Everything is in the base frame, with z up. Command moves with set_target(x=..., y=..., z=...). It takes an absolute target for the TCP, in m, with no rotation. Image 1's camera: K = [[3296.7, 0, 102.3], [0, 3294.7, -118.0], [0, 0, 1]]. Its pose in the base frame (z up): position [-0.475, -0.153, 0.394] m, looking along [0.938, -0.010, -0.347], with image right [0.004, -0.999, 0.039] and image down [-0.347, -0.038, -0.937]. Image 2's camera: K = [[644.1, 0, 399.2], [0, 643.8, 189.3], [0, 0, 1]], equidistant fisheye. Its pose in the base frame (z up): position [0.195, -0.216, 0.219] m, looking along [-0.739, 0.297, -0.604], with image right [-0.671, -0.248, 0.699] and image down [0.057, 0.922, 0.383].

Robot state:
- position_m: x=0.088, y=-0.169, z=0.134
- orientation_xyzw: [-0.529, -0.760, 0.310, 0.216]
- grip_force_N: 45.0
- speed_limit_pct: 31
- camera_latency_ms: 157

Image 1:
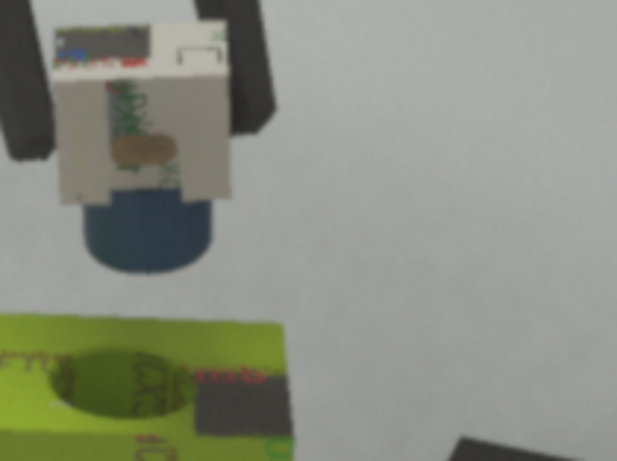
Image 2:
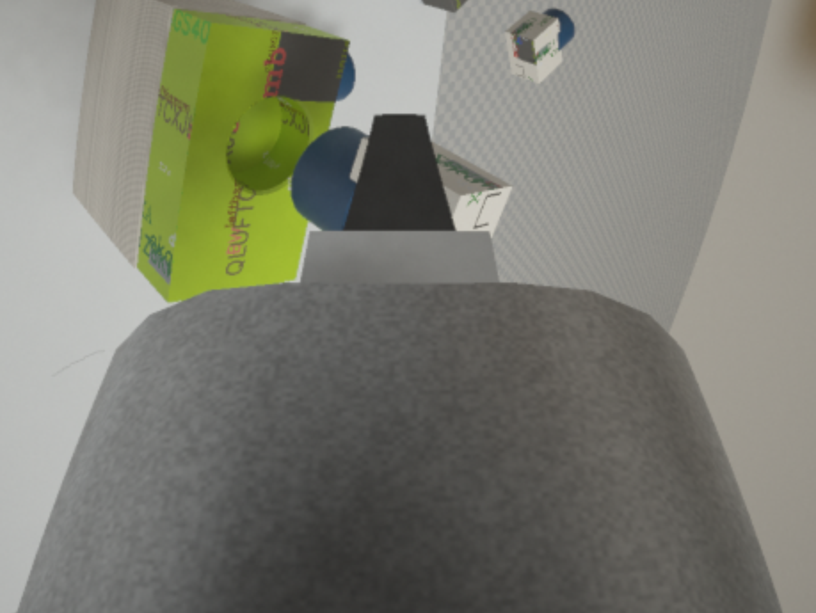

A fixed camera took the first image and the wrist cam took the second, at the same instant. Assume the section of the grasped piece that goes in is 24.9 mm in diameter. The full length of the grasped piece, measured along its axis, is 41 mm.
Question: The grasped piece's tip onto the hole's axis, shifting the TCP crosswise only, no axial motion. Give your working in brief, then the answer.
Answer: Now at x=0.088, y=-0.169, z=0.134
Move by x=-0.004, y=0.003, z=0.000
x: 0.088 - 0.004 = 0.084
y: -0.169 + 0.003 = -0.166
z: 0.134 + 0.000 = 0.134
Answer: set_target(x=0.084, y=-0.166, z=0.134)
